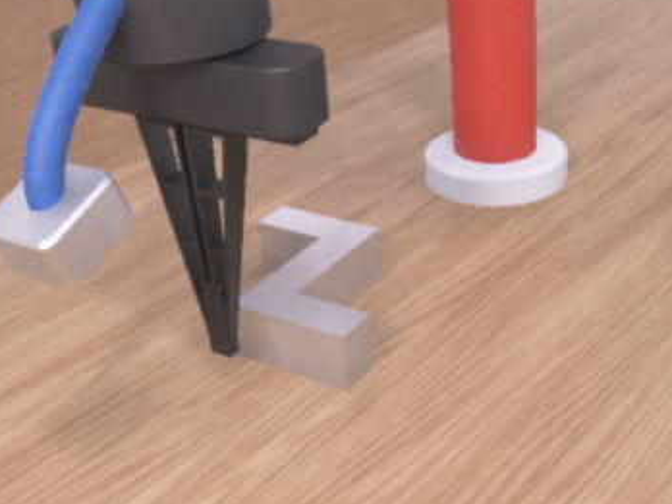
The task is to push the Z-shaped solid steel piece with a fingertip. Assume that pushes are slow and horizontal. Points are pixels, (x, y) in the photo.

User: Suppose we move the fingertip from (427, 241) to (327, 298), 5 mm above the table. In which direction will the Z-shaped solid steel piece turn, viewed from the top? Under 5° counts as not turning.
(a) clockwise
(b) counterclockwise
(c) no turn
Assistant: c
